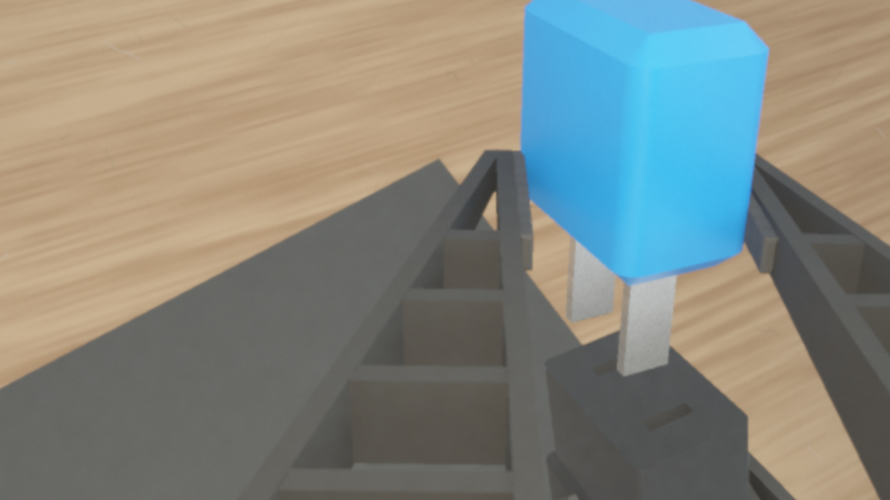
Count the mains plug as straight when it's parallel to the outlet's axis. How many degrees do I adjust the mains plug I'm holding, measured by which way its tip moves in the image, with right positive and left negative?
8°
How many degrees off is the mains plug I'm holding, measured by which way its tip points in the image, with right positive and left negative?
-8°
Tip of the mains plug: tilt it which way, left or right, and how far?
8° to the right
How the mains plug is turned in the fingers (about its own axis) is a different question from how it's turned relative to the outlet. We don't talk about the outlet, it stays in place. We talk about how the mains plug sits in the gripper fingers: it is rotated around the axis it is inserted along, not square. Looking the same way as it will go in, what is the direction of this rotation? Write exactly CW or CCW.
CCW
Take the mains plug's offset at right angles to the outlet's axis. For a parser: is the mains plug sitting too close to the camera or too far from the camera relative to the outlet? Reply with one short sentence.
It is too close to the camera.
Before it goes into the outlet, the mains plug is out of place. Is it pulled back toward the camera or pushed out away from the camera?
Pulled back
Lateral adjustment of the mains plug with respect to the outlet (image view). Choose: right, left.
Right
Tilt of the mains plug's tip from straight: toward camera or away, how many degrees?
Toward, 4°
